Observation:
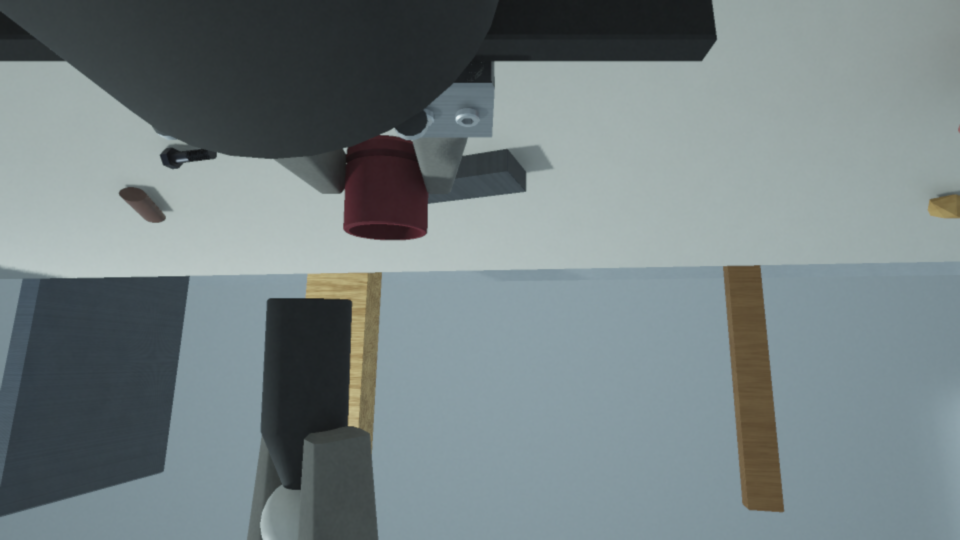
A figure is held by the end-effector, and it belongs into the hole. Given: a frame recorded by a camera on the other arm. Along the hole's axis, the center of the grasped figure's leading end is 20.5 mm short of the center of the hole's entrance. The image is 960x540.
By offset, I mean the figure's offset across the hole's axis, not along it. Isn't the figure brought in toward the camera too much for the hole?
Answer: Yes
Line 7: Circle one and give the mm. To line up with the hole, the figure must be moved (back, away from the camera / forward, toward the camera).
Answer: Back, away from the camera, 13 mm
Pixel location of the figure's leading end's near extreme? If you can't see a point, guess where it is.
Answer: [307, 297]
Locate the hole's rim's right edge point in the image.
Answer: [421, 234]
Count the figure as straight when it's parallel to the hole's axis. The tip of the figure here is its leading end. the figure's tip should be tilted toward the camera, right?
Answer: no
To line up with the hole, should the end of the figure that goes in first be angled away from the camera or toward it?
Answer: away
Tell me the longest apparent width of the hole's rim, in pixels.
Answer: 73
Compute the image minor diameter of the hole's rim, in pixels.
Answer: 16
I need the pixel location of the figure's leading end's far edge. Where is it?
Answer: [313, 299]
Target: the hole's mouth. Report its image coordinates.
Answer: [386, 232]
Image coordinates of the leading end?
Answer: [310, 299]
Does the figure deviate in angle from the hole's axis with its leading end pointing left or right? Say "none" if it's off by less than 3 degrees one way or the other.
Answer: none
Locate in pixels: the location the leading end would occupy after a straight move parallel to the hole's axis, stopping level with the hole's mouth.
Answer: [315, 217]
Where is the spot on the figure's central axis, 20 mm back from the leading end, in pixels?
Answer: [307, 382]
